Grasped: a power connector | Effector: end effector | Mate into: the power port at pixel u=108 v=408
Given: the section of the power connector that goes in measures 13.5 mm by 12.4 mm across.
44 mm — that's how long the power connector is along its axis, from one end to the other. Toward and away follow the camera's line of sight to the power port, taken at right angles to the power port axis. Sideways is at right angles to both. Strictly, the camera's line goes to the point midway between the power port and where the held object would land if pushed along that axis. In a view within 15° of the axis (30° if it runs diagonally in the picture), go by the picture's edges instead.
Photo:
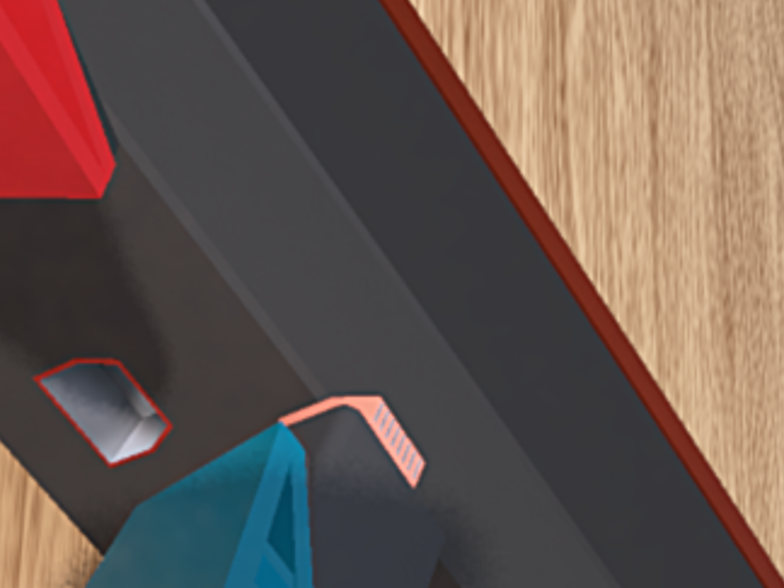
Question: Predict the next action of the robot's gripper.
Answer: Swing the power connector's tail end 3° left and 8° away from the camera, pivoting on its leading end. Roll it 2° counterclockwise, as seen from its tail end. Shift the power connector 26.4 mm left and 20.4 mm away from the camera. Then guide it straight in.

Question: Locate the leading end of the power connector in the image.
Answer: (356, 446)

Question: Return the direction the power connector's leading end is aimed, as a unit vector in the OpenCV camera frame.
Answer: [0.29, -0.64, 0.71]

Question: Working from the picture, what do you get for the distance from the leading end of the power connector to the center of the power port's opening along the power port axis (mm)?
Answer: 1.1 mm

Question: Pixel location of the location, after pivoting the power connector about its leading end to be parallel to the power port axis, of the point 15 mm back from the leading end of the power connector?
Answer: (304, 536)

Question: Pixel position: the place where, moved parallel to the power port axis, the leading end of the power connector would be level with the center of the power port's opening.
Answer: (360, 439)
